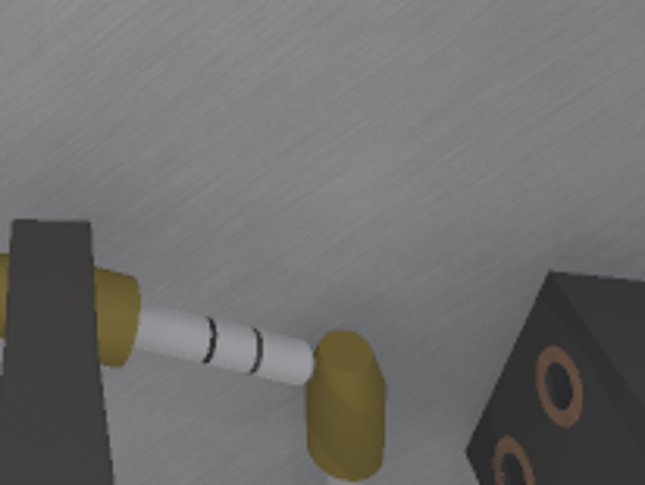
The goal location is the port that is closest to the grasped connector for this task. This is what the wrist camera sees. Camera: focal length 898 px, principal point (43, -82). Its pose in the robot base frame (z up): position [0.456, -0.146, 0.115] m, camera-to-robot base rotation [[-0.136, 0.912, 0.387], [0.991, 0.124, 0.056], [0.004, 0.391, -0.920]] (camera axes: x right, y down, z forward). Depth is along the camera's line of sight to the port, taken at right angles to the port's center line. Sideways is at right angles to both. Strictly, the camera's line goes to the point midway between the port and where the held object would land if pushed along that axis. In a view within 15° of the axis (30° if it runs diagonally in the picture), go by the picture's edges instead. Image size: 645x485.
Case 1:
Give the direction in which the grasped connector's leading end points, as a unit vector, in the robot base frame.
[0.19, 0.98, -0.02]
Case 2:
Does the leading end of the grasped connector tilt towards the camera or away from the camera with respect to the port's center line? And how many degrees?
Away, 9°
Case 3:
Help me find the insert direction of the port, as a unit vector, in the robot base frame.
[0.00, 1.00, 0.00]
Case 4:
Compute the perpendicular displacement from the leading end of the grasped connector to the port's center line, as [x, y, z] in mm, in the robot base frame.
[-0.6, 0.0, 0.0]
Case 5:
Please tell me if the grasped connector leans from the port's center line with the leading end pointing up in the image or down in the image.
Down
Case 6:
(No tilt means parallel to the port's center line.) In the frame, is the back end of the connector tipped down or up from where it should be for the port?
up
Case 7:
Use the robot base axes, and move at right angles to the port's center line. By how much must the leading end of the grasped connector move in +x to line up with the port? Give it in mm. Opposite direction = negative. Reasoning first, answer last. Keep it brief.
Move down in the image ≈ -0.4 mm, along [0.67, 0.00, 0.74]
Move away from the camera ≈ -0.5 mm, along [0.74, 0.00, -0.67]
x: -0.4 × 0.67 + -0.5 × 0.74 = -0.6 mm
Final answer: -0.6
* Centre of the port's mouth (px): (558, 385)
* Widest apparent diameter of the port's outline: 50 px
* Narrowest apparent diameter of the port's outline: 26 px
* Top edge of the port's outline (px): (555, 361)
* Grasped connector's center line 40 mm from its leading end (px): (60, 305)
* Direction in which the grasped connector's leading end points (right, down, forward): [0.95, 0.29, 0.15]
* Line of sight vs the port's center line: 57°
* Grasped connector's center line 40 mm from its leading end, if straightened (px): (48, 338)
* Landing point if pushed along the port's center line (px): (557, 388)
